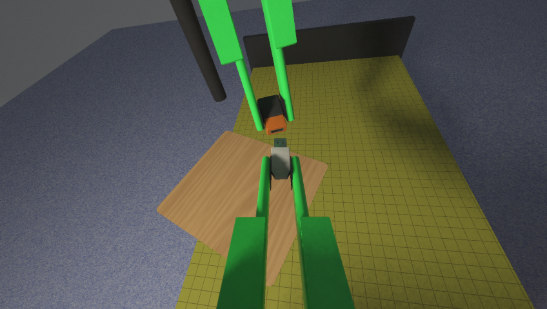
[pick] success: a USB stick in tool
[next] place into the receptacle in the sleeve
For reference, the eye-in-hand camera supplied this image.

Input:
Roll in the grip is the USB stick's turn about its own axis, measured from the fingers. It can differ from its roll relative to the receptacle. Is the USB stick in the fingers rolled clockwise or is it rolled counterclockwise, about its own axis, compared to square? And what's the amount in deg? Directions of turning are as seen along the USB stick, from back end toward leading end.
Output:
Unclear from this view: somewhere between 13.0° clockwise and 26.0° counterclockwise. A closer look or another angle would help.
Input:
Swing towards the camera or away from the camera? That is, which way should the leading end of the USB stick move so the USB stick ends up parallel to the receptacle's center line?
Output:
towards
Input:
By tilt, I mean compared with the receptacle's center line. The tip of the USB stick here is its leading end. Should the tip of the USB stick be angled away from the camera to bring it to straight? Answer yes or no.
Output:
no
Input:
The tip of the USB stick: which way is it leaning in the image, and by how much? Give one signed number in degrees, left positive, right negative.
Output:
-12.6°
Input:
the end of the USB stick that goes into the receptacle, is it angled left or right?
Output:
right
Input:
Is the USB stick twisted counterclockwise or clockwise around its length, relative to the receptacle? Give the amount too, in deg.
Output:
Can't tell exactly from this view: probably between 13.0° clockwise and 26.0° counterclockwise. I'd look again from closer, or from another side.
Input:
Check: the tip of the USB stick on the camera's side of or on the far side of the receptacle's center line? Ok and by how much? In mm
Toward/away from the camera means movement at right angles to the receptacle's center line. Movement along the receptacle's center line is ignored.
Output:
Hard to tell from this view: somewhere between 13 mm to the camera's side and 2 mm to the camera's side. I'd look again from closer, or from another side.
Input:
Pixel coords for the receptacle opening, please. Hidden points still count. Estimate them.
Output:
[277, 130]
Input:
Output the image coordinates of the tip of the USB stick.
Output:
[280, 139]
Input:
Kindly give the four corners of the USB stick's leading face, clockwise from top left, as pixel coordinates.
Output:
[274, 138], [286, 137], [286, 140], [274, 140]
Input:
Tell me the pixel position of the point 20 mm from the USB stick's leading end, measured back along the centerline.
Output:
[280, 156]
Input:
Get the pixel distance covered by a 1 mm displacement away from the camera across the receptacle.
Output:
0.4
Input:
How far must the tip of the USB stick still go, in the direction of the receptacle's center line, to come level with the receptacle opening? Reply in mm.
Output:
12 mm
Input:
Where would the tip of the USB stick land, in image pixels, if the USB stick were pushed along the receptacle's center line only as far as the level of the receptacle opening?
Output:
[276, 128]
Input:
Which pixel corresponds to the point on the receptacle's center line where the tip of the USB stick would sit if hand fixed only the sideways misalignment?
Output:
[280, 141]
